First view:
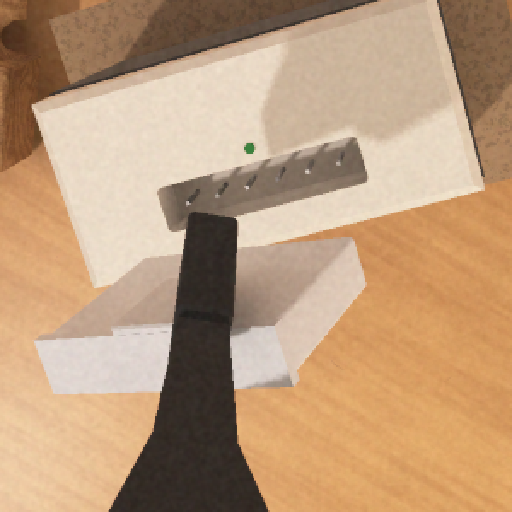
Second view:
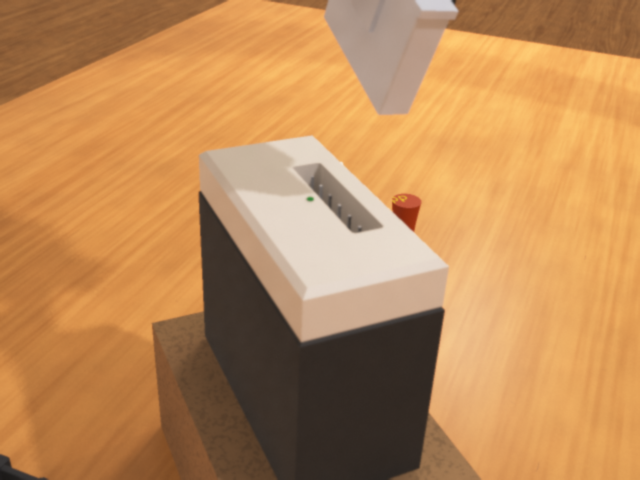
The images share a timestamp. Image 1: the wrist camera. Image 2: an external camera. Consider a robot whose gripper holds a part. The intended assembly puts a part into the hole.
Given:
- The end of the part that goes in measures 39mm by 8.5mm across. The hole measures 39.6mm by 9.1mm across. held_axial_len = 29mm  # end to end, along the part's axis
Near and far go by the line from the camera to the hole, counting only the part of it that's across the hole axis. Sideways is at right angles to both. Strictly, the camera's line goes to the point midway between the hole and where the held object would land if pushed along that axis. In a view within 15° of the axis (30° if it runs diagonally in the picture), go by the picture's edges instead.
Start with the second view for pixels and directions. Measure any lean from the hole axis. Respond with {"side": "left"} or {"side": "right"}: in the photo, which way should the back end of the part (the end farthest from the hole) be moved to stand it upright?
{"side": "left"}

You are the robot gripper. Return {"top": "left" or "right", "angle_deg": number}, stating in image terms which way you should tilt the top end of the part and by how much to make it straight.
{"top": "left", "angle_deg": 13}

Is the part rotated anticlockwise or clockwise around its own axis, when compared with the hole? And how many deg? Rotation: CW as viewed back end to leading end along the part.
Clockwise, 2 deg

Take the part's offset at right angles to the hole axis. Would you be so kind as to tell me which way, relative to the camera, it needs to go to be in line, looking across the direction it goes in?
Toward the camera

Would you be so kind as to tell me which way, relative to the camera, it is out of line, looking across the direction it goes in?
Away from the camera

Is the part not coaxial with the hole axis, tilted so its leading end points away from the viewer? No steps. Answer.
Yes

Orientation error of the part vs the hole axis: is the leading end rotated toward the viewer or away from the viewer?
Away

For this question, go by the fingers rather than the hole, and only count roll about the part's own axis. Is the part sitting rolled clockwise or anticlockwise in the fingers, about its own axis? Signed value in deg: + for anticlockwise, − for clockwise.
29
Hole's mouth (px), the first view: (261, 185)
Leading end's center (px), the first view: (250, 271)
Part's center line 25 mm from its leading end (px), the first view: (171, 347)
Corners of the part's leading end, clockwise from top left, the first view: (143, 257), (353, 235), (368, 286), (158, 303)
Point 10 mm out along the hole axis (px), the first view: (253, 197)
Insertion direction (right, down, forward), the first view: [0.13, -0.25, 0.96]
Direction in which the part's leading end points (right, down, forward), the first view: [0.42, -0.39, 0.82]
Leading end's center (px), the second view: (363, 63)
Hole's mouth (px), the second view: (335, 195)
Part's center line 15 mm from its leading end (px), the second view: (382, 12)
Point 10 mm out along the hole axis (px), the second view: (337, 161)
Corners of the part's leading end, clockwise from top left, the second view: (322, 16), (351, 17), (409, 115), (377, 116)
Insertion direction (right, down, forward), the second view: [-0.04, 0.85, 0.52]
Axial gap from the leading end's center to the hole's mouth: 35.5 mm
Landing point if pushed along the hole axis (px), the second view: (354, 189)
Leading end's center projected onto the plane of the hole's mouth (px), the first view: (277, 215)

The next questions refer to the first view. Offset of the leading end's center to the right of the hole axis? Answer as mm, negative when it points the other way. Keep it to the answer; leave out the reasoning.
5.6

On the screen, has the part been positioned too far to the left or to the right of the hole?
It has been positioned too far to the right.
